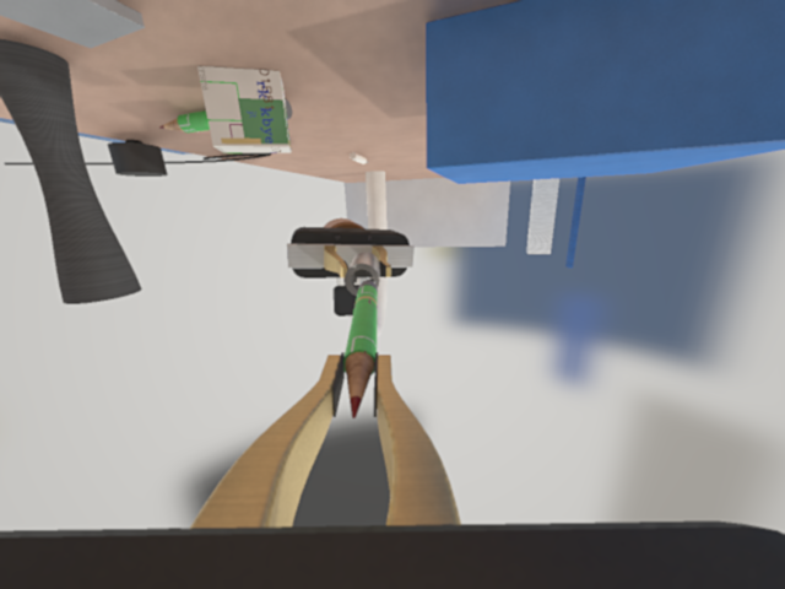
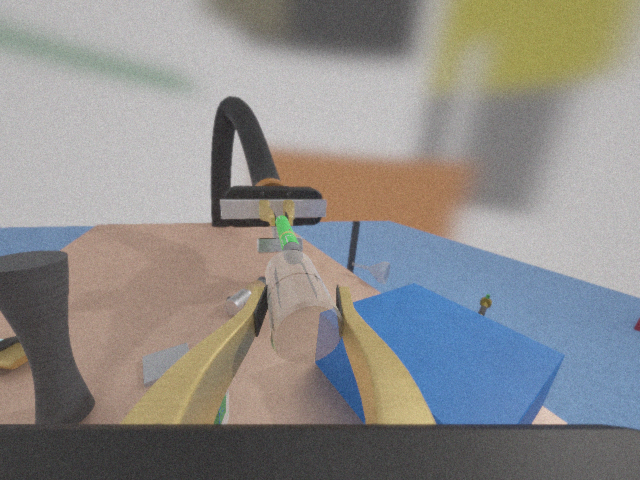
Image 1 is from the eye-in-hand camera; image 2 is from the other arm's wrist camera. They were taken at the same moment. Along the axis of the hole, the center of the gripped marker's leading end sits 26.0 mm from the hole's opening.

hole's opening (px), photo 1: x=362, y=280
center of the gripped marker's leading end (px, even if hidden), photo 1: x=368, y=288
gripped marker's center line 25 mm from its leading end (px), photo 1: x=366, y=301
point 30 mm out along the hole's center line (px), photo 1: x=359, y=291
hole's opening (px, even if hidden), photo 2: x=290, y=272
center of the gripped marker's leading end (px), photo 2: x=293, y=256
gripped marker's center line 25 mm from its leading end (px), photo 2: x=289, y=244
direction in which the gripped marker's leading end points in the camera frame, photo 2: [0.23, 0.31, -0.92]
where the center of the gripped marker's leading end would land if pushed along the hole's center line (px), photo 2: x=300, y=273
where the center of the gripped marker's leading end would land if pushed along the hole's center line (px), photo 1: x=369, y=279
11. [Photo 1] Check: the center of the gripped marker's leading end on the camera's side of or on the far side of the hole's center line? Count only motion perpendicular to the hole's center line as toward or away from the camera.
camera's side
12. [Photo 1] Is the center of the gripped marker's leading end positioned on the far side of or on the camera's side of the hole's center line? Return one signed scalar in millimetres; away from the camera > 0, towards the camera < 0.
-2.2
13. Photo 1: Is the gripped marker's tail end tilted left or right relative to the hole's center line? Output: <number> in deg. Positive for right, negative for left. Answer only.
1
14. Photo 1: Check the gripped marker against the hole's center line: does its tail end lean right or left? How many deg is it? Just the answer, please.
right, 1 degree
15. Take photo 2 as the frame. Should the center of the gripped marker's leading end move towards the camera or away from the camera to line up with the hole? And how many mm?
towards, 2.8 mm
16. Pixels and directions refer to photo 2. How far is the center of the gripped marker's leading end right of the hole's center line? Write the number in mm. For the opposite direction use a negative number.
5.4
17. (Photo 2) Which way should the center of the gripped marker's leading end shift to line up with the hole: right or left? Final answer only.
left
